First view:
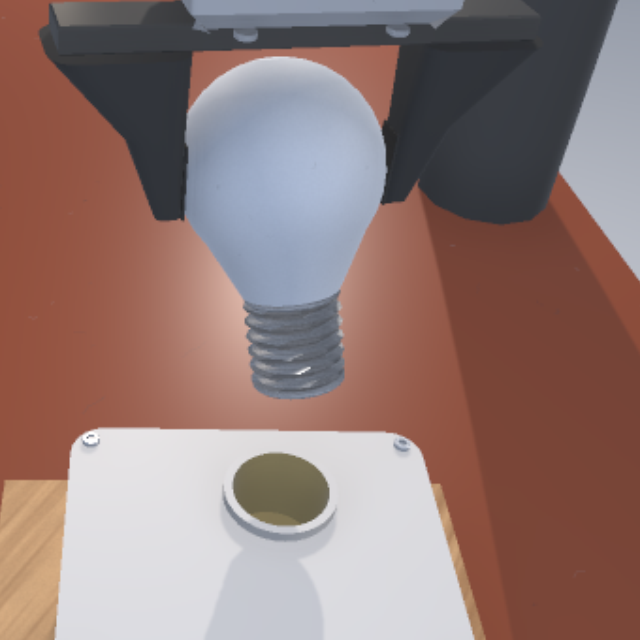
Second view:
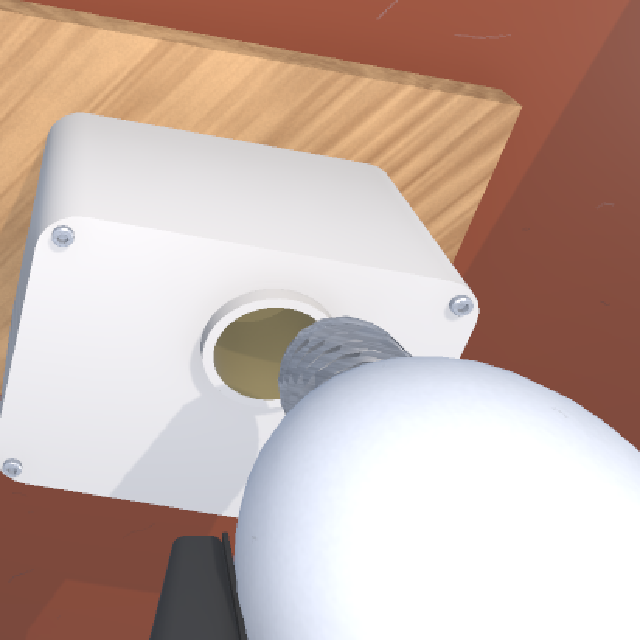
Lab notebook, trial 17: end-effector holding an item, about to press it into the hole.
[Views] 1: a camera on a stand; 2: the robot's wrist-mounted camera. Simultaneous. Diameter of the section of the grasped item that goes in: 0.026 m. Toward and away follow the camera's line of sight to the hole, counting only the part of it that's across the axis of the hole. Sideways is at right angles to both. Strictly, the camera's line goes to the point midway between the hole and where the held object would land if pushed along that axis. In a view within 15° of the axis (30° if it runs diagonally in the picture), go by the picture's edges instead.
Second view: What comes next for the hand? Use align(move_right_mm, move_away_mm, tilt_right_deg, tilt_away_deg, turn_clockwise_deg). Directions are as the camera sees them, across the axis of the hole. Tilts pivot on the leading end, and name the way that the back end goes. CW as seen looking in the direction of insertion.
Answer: align(-12.3, 12.8, -2, 22, 0)
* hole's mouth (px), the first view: (281, 488)
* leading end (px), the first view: (298, 381)
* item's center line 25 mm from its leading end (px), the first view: (291, 293)
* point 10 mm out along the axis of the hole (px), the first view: (285, 463)
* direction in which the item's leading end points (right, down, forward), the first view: [0.10, 0.91, 0.40]
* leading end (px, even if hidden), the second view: (345, 381)
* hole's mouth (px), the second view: (272, 354)
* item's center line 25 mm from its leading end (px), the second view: (383, 451)
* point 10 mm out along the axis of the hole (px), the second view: (282, 389)
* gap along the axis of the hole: 23.9 mm
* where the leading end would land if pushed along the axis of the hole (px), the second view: (310, 296)
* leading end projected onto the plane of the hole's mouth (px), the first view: (287, 442)
